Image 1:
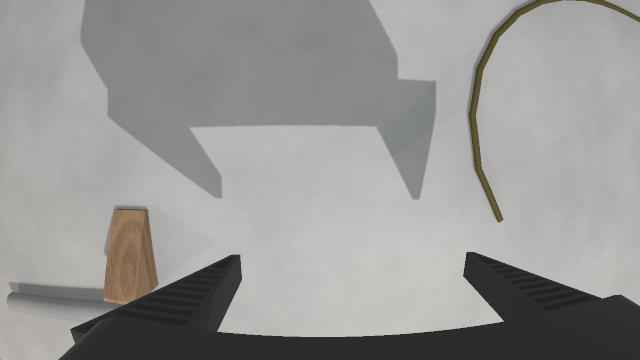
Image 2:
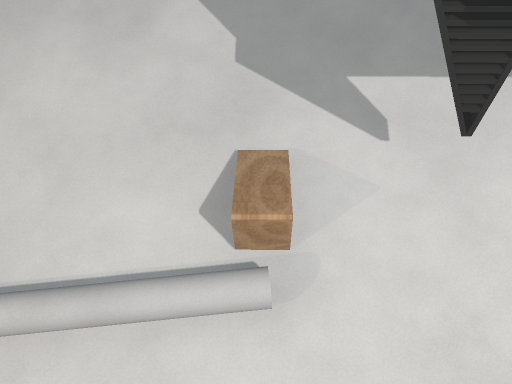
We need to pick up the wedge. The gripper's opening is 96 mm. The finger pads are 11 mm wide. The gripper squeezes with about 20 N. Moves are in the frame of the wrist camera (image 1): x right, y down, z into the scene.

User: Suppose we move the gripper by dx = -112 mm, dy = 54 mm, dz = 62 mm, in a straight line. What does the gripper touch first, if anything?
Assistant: The wedge

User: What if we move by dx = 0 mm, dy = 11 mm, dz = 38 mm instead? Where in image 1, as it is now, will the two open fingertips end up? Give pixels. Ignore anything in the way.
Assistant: (258, 268) and (435, 266)

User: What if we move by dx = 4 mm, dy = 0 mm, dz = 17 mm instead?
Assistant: (258, 258) and (458, 255)
